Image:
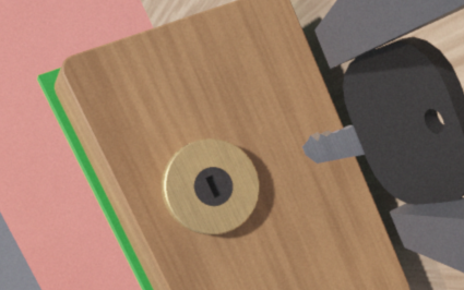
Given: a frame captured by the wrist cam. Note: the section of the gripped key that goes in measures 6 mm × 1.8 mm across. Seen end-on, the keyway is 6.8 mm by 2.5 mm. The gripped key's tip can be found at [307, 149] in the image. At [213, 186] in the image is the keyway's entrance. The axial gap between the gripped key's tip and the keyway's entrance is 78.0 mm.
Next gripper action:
Swing the gripped key's tail end 6° to the near side, pivoting on its leading end. Shift the gripped key 4 mm toward the bottom of the picture and 1 mm to the far side. Then guide it straight in.
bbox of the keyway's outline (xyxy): [205, 174, 222, 198]
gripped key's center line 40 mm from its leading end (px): [433, 119]
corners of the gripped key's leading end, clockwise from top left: [302, 146], [309, 143], [312, 151], [305, 155]
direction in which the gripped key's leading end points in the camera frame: [-0.54, 0.04, 0.84]
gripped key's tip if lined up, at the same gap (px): [318, 169]
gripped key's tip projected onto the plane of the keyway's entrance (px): [206, 173]
